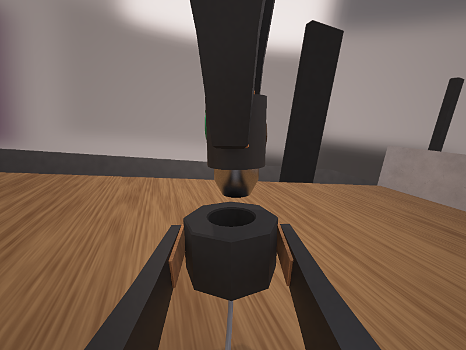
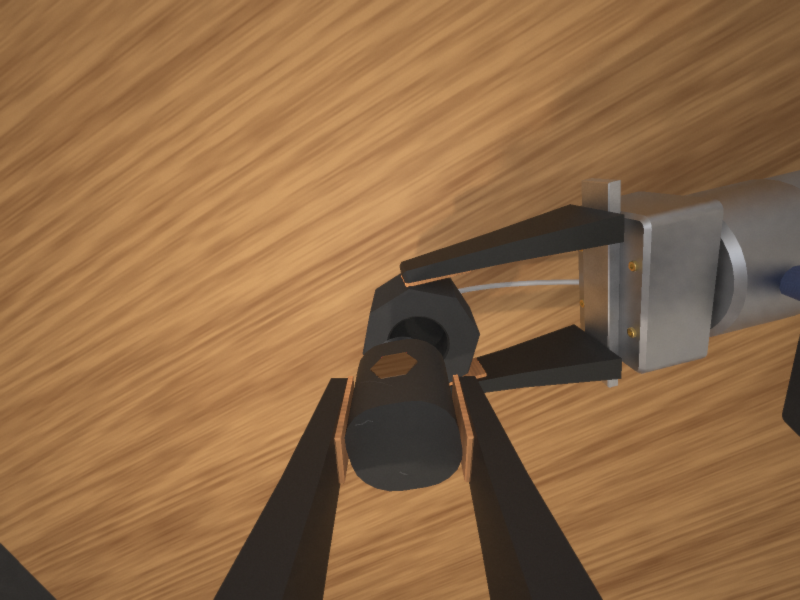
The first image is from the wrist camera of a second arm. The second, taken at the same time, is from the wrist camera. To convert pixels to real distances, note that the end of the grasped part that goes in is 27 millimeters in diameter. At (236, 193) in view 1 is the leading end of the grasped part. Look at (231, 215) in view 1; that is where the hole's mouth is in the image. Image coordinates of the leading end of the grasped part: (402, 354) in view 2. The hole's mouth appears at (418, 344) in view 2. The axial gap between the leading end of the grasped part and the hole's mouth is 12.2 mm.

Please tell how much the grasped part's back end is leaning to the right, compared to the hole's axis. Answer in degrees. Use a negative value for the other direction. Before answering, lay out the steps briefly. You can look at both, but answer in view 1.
Tip at (236, 193)
20 mm back along its center line: (236, 161)
If it were straight, that would be at (236, 160)
The difference has a component of 0.1 px to the left
At about 1.67 px/mm, that's 0.1 / 1.67 = 0.1 mm
Its back end leans asin(0.1 / 20) = 0° that way
So: 0
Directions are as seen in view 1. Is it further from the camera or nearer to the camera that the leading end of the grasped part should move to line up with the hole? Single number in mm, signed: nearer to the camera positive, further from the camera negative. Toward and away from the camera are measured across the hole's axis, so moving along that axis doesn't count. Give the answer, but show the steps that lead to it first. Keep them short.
View 1: tip at (236, 193), hole at (231, 215)
View 2: tip at (402, 354), hole at (418, 344)
Let g be the gap along the axis, d the offset away from view 1's camera, and s the offset to the right in view 1
s ≈ 3.1 mm
In view 1 it looks 13.8 mm out along the axis: 0.92 g + 0.39 d = 13.8
In view 2 it looks -6.9 mm across the axis (right is positive): -0.99 d - 0.12 s = -6.9
Solving: g = 12.2 mm, d = 6.6 mm
So: 6.6
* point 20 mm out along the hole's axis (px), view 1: (231, 183)
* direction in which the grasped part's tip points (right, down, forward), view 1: [0.01, 0.97, 0.23]
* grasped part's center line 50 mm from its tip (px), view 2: (403, 435)
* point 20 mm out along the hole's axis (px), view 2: (419, 367)
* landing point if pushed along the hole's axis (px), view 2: (403, 341)
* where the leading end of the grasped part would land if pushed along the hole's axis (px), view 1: (236, 211)
